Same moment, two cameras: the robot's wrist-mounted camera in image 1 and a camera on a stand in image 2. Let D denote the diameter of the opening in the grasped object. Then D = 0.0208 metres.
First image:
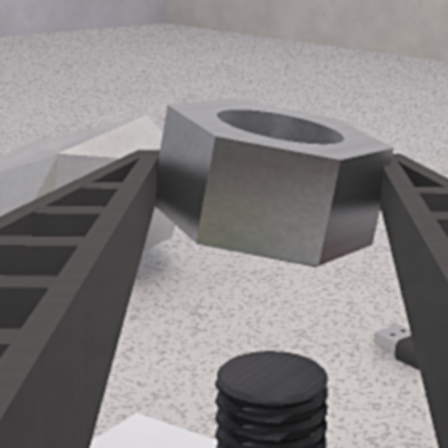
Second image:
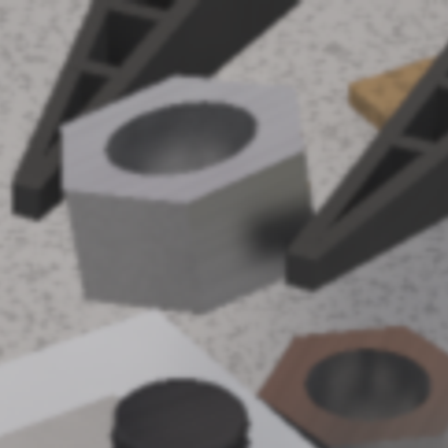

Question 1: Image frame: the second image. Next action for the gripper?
Swing the grasped object's rear end 9° to the right and 4° nearer to the camera, pivoting on its bottom. Move the grasped object 2.5 mm to the left. Then push it straight on.
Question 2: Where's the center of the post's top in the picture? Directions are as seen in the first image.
(272, 372)
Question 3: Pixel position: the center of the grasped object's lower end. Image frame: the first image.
(261, 225)
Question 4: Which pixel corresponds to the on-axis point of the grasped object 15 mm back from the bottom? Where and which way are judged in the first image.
(278, 138)
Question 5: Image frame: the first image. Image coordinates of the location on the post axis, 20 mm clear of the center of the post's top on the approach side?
(273, 262)
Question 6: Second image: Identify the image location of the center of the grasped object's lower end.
(199, 250)
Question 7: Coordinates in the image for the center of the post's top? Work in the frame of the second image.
(180, 414)
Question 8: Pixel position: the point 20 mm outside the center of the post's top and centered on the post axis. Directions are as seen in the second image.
(181, 293)
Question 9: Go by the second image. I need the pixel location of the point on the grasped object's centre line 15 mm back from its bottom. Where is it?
(183, 151)
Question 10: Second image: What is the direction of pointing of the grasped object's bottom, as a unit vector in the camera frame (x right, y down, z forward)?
[0.19, 0.78, 0.60]
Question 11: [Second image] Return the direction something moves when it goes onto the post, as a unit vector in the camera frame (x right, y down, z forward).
[0.04, 0.74, 0.68]
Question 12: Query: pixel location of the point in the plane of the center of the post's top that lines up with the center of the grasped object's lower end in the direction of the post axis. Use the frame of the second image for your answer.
(198, 413)
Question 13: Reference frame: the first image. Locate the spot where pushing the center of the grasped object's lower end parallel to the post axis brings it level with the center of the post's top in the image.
(259, 375)
